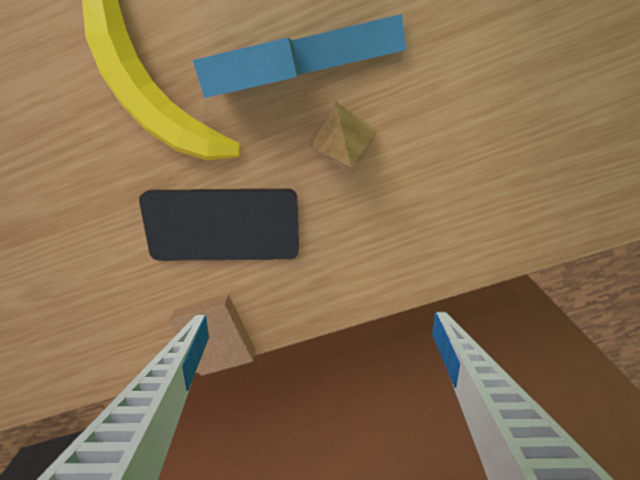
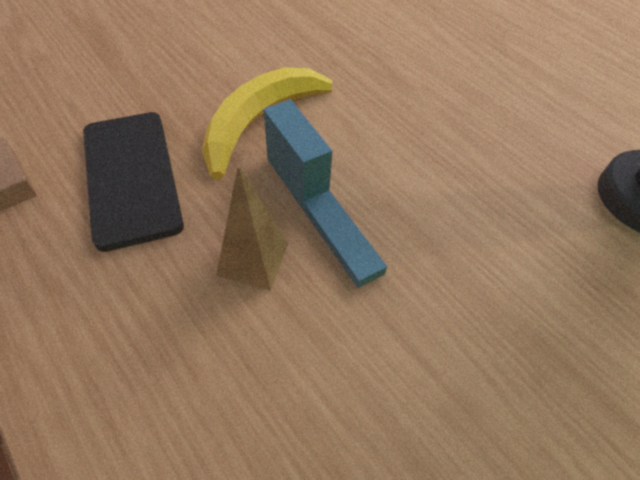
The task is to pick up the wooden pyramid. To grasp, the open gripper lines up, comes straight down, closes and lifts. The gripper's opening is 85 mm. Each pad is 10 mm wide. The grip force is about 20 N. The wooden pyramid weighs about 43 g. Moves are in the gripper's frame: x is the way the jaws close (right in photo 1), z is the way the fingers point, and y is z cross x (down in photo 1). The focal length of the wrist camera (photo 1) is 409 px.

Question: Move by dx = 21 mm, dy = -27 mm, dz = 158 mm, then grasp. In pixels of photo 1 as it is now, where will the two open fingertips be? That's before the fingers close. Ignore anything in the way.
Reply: [288, 160] and [409, 158]

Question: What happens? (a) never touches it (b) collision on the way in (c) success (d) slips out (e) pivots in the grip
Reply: c
